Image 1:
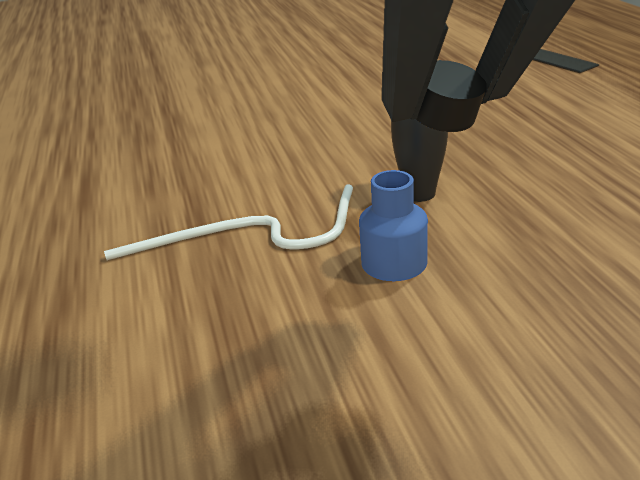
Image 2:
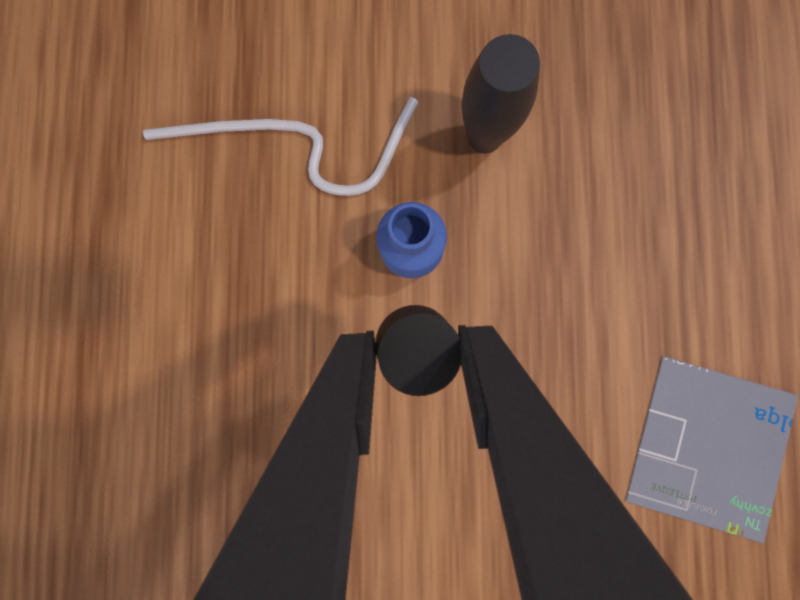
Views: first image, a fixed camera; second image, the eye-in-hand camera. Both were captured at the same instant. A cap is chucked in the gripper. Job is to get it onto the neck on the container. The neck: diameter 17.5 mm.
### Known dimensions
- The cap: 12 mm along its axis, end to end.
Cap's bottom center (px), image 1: (441, 112)
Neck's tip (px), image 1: (391, 179)
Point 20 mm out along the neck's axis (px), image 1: (390, 134)
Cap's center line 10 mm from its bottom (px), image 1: (449, 85)
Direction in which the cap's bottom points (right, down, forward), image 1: [-0.12, 0.70, 0.70]
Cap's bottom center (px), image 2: (414, 343)
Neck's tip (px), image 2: (410, 225)
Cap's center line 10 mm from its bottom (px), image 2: (419, 352)
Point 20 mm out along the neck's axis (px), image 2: (410, 212)
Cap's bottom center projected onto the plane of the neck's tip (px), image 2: (414, 342)
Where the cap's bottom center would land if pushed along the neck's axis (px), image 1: (439, 232)

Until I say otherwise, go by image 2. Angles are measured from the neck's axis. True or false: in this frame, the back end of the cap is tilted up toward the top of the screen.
False

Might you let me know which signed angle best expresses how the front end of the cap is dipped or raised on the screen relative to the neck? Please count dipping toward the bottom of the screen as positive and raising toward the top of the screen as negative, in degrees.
-15°

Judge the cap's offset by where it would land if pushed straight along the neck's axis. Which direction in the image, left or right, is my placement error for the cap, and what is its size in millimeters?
Right, 1.4 mm

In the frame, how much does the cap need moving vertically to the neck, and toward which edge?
43.8 mm, toward the top edge

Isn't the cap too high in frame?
No

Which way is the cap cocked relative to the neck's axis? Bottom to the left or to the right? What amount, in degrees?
Left, 8°

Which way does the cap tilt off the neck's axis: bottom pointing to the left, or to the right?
Left

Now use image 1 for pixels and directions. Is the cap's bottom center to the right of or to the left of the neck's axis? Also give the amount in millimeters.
Right, 18.0 mm

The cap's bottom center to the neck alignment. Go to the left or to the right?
Left

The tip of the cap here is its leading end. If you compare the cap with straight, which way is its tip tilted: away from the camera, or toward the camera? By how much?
Away from the camera, 11 degrees

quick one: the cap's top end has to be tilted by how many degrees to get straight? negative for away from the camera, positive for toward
-11°

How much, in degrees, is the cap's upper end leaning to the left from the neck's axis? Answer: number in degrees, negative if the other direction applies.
-13

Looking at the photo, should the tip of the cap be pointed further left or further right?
It should be pointed further right.
